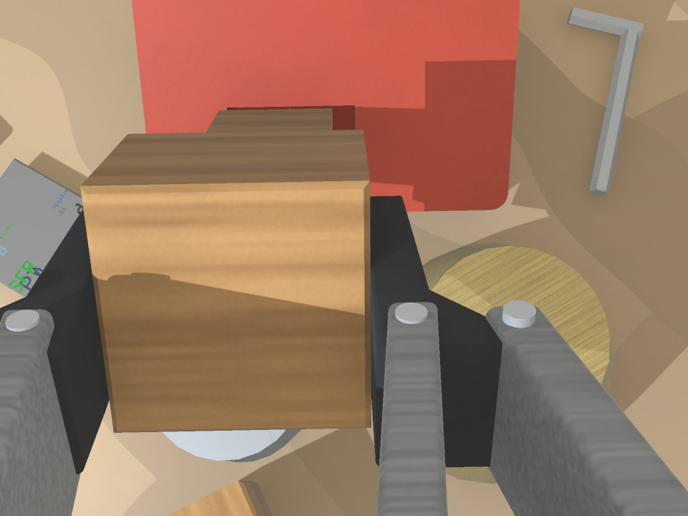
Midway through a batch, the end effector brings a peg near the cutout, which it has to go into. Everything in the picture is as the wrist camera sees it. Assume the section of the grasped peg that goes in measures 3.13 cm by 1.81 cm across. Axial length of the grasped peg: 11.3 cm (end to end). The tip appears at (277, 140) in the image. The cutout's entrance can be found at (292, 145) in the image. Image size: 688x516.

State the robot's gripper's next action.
Shift the peg 4.5 mm right. Then slide it straight in.
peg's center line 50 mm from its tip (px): (263, 195)
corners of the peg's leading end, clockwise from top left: (222, 112), (329, 110), (330, 167), (226, 169)
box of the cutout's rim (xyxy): [226, 105, 355, 184]
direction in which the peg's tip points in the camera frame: [-0.01, -0.37, 0.93]
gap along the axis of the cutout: 2.2 mm
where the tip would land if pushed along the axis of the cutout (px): (277, 138)
